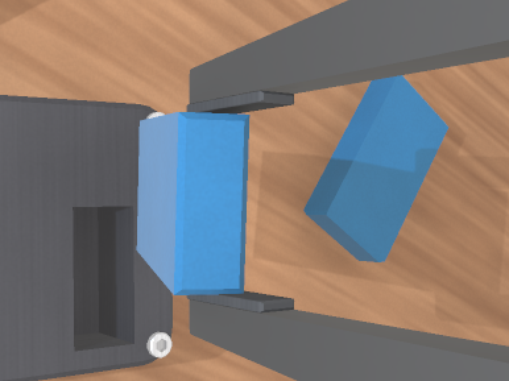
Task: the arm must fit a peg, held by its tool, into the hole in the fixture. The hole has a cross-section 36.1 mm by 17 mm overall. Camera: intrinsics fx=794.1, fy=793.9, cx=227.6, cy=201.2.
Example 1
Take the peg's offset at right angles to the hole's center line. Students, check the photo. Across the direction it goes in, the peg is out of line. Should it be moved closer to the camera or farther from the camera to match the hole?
Closer
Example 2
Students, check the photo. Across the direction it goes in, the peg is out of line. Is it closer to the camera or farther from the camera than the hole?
Farther
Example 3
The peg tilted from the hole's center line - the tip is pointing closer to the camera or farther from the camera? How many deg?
Farther, 21 degrees
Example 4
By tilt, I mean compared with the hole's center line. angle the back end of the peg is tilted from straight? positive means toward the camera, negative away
+21°
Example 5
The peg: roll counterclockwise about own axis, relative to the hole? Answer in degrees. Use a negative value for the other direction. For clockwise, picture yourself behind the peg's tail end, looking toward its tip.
-1
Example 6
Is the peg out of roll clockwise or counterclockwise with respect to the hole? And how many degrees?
Clockwise, 1 degree
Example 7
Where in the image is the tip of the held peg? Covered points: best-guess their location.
[163, 186]
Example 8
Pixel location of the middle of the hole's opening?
[104, 277]
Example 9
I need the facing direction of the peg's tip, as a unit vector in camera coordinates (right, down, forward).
[-0.22, -0.07, 0.97]
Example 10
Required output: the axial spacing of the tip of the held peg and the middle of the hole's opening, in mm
15 mm
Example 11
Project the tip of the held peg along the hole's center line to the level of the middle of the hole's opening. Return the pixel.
[135, 187]
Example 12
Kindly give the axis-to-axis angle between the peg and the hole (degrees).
22 degrees
